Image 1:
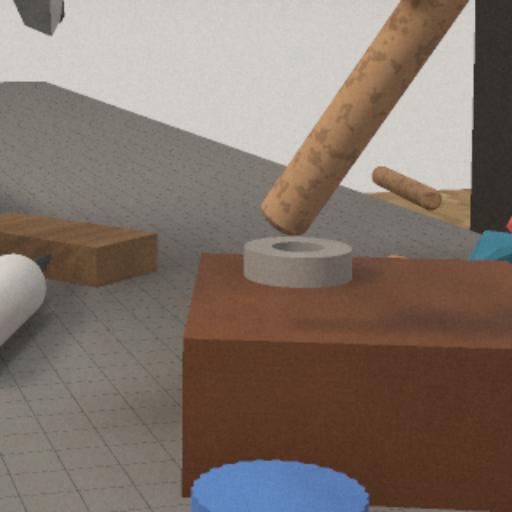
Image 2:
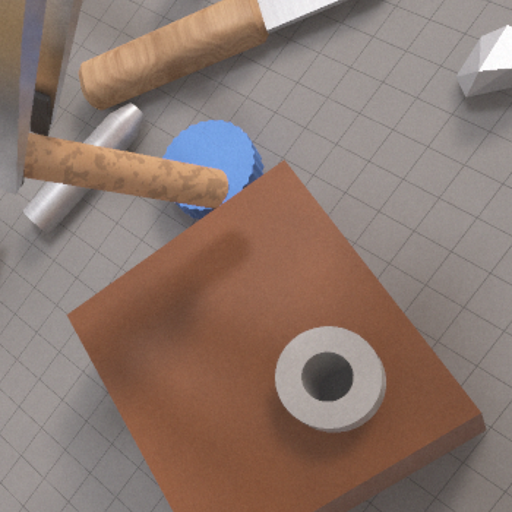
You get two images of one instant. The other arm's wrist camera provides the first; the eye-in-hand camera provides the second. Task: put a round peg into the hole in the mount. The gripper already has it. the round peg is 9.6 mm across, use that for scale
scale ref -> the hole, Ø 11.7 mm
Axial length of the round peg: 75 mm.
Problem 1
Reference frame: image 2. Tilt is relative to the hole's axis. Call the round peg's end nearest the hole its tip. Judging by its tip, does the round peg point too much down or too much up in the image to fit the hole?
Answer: up

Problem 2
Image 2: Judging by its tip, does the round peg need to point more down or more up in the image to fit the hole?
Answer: down

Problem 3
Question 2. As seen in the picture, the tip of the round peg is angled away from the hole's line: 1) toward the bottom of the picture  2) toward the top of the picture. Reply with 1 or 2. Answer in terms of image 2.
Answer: 2

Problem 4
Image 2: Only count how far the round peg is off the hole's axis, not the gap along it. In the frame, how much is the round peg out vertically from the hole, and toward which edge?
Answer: 45.6 mm, toward the top edge

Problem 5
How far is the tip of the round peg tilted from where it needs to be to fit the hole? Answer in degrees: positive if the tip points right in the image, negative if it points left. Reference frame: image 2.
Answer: +33.8°

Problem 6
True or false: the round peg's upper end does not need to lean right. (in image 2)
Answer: false

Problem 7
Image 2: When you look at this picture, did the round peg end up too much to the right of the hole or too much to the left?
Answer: left

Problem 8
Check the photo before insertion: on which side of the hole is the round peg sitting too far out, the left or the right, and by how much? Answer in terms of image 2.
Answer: The left, 18.3 mm
